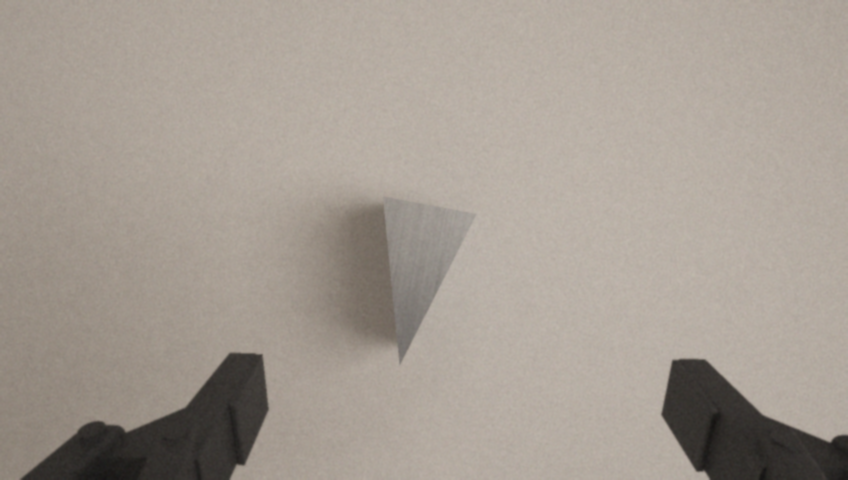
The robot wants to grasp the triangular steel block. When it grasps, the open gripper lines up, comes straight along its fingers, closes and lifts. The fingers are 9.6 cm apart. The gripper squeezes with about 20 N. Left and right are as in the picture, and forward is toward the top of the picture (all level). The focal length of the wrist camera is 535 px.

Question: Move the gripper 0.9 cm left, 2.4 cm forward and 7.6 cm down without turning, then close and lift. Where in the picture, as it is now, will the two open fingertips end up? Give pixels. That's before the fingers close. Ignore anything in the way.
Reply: (303, 263) and (554, 266)

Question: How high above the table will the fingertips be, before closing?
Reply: 2.2 cm

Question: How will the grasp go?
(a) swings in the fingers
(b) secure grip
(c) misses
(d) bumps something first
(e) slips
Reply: b
